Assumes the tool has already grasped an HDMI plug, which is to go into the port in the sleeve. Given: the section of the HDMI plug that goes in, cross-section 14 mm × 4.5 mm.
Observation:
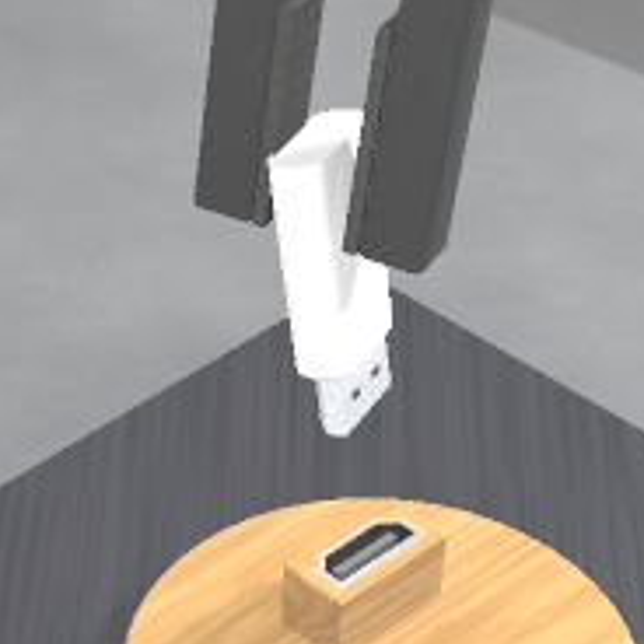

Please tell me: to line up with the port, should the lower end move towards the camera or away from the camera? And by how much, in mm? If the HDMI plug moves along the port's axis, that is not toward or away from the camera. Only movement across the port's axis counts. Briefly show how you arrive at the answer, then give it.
Lower end at (353, 409), port at (365, 548)
Gap along the axis ≈ 23.0 mm
Pushed straight in, it lands at (346, 538)
Its miss has a component of 8.7 px away from the camera
Scale that way ≈ 4.87 px/mm
Offset = 8.7 / 4.87 = 1.8 mm
So: towards, 1.8 mm

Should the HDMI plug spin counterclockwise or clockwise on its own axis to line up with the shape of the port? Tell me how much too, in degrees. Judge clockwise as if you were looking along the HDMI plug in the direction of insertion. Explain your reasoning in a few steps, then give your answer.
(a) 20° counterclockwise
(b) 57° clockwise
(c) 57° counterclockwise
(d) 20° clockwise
Across its lower end, its midline runs from (337, 408) to (369, 411)
Matched to the port, that would run from (341, 405) to (365, 414)
So it's rolled about 20° counterclockwise
So: d

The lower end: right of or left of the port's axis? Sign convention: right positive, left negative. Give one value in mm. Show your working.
Lower end at (353, 409), port at (365, 548)
Gap along the axis ≈ 23.0 mm
Pushed straight in, it lands at (346, 538)
Its miss has a component of 19.7 px left
Scale that way ≈ 7.37 px/mm
Offset = 19.7 / 7.37 = 2.7 mm
So: -2.7

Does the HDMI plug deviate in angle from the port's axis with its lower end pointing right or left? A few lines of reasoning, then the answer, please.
Lower end at (353, 409)
30 mm back along its center line: (326, 200)
If it were straight, that would be at (364, 220)
The difference has a component of 40.1 px left
At about 8.19 px/mm, that's 40.1 / 8.19 = 4.9 mm
Its rear end leans asin(4.9 / 30) = 9° that way, so its lower end points right
So: right

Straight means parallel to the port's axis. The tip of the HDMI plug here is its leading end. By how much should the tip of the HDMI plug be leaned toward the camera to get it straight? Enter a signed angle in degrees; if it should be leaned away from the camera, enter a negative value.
-10°

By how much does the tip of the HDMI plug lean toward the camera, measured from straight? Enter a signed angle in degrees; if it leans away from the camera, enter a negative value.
10°
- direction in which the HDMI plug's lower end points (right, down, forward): [0.22, 0.83, 0.51]
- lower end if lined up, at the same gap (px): (373, 419)
